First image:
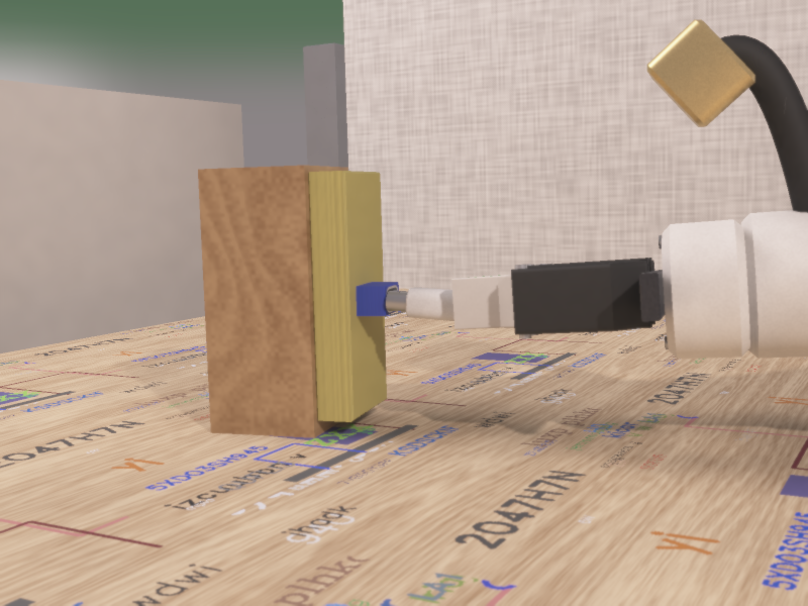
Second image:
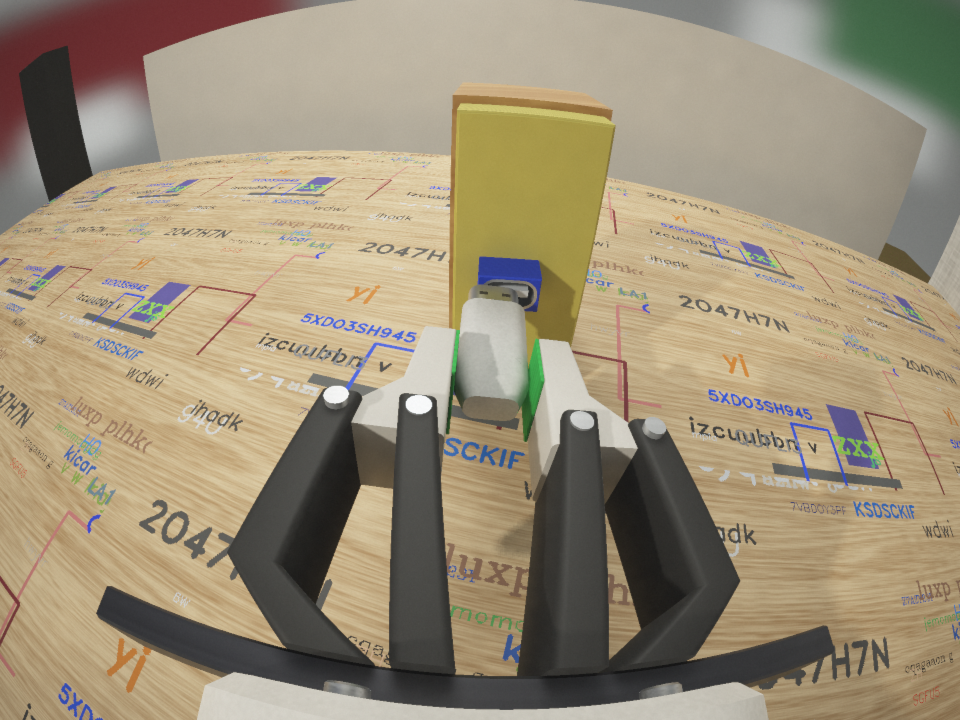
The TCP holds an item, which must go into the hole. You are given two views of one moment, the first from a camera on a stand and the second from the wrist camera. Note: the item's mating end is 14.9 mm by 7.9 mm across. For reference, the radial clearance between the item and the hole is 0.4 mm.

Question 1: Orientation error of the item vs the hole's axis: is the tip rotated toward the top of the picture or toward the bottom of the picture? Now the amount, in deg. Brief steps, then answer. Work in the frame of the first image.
Tip at (391, 300)
20 mm back along its center line: (439, 304)
If it were straight, that would be at (439, 300)
The difference has a component of 3.5 px toward the bottom of the picture
At about 2.52 px/mm, that's 3.5 / 2.52 = 1.4 mm
Its back end leans asin(1.4 / 20) = 4° that way, so its tip points toward the top of the picture
Final answer: 4 degrees up
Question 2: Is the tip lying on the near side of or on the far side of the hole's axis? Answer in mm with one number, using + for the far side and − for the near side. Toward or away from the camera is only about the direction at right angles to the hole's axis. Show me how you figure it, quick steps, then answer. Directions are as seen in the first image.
The first image: tip at (391, 300), hole at (392, 298)
The second image: tip at (493, 296), hole at (508, 294)
Let g be the gap along the axis, d the offset away from the first image's camera, and s the offset downward in the first image
s ≈ 0.7 mm
In the first image it looks -0.4 mm out along the axis: 0.95 g + 0.31 d = -0.4
In the second image it looks -4.6 mm across the axis (right is positive): 0.97 d - 0.23 s = -4.6
Solving: g = 1.1 mm, d = -4.6 mm
Final answer: -4.6
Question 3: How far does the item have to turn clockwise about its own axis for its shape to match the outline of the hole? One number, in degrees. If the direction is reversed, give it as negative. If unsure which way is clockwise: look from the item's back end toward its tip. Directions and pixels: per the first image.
-4
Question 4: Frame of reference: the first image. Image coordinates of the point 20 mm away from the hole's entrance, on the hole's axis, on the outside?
(439, 298)
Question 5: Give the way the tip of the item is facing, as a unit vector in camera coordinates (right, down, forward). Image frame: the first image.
[-0.95, -0.08, 0.29]
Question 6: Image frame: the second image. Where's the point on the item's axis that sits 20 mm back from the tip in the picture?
(492, 341)
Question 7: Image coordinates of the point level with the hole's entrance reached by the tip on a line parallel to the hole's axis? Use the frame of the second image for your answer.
(493, 294)
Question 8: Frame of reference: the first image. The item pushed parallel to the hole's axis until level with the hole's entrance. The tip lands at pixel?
(388, 300)
